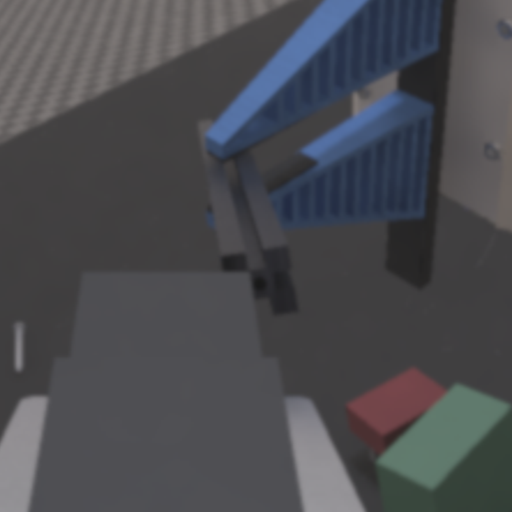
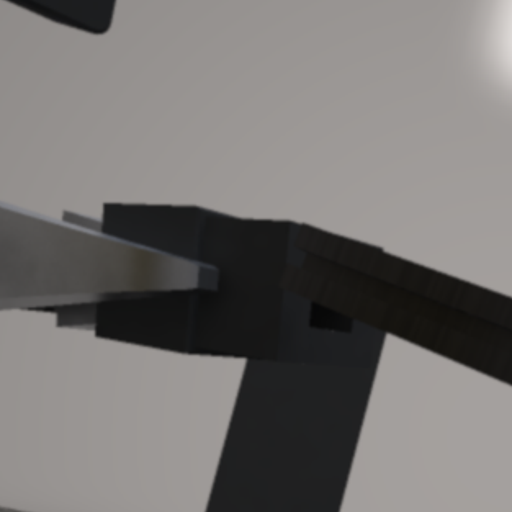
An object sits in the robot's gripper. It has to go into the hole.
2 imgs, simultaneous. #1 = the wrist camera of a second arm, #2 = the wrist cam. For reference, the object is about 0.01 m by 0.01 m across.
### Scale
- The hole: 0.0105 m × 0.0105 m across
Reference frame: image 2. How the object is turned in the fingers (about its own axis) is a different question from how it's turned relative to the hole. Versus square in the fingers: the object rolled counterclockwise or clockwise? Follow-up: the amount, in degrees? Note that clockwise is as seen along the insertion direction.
clockwise, 6.9 deg

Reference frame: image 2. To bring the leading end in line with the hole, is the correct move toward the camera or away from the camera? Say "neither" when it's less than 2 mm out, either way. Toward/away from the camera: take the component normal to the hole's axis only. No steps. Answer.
away

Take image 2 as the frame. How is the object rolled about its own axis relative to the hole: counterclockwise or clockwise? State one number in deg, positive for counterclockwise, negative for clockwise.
-9.1

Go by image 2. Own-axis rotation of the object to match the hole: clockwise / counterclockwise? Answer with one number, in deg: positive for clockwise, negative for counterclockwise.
-9.1

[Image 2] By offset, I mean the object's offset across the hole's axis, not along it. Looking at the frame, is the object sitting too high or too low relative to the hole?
Too high

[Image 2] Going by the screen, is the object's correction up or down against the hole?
The correction is down on the screen.

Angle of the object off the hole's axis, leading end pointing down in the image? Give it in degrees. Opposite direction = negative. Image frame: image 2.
-11.9

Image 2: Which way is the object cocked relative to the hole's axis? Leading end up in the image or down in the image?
up

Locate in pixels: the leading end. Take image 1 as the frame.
(259, 283)

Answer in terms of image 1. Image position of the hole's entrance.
(166, 345)

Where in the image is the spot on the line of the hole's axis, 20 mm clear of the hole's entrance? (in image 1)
(166, 270)

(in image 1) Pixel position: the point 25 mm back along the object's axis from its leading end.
(246, 234)

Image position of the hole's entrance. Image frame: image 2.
(334, 300)

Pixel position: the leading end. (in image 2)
(314, 265)

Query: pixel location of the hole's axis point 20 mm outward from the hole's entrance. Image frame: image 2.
(424, 311)

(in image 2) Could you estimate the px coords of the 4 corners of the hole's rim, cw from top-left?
(314, 265), (357, 275), (351, 333), (308, 327)

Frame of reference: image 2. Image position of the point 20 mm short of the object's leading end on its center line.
(411, 304)

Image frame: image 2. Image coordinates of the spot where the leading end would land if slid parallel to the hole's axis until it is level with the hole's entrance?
(274, 262)

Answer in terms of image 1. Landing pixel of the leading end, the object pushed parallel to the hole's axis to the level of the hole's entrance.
(265, 317)

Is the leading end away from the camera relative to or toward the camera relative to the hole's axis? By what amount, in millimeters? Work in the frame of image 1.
toward, 3.2 mm

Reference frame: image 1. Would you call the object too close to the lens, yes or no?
Yes

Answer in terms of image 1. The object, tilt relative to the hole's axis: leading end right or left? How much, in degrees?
right, 1.0 deg

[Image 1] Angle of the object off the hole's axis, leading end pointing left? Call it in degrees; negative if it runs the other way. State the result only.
-1.0
